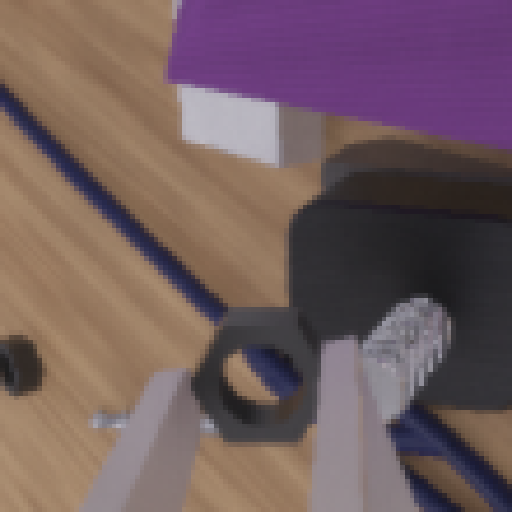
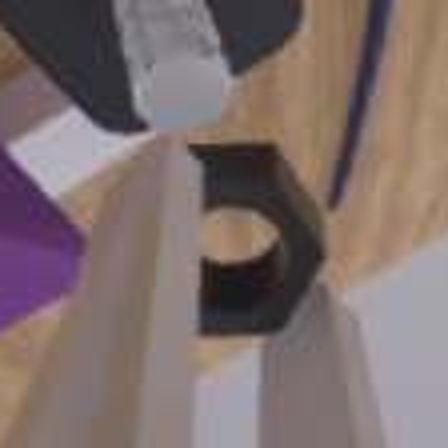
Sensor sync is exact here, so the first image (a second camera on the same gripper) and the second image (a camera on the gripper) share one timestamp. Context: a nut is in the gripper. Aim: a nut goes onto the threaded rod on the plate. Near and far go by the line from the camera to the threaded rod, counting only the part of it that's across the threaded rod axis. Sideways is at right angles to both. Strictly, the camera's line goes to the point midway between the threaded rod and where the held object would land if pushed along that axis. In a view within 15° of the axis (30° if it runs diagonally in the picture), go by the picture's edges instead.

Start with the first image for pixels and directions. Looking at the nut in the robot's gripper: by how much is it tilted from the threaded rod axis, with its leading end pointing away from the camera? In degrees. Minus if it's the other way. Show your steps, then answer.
Leading end at (265, 364)
10 mm back along its center line: (260, 390)
If it were straight, that would be at (234, 393)
The difference has a component of 17.0 px toward the camera
At about 6.64 px/mm, that's 17.0 / 6.64 = 2.6 mm
Its back end leans asin(2.6 / 10) = 15° that way, so its leading end points away from the camera
Answer: 15

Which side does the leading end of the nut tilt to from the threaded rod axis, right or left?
Left

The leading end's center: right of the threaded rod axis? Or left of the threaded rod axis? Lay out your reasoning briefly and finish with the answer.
Leading end at (265, 364), threaded rod at (369, 392)
Gap along the axis ≈ 3.1 mm
Pushed straight on, it lands at (274, 356)
Its miss has a component of 94.6 px left
Scale that way ≈ 7.46 px/mm
Offset = 94.6 / 7.46 = 12.7 mm
Answer: Left
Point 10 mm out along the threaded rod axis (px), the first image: (345, 423)
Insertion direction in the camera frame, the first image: [0.33, -0.39, 0.86]
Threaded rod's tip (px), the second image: (184, 96)
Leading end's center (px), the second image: (231, 214)
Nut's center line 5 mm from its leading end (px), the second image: (230, 241)
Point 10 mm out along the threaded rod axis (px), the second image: (204, 164)
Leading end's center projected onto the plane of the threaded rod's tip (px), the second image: (225, 193)

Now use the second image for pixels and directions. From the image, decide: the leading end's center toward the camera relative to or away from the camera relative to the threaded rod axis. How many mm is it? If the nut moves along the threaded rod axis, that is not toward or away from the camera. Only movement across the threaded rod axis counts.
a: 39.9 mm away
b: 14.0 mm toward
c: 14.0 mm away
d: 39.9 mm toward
c

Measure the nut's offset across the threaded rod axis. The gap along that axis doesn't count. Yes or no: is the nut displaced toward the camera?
No
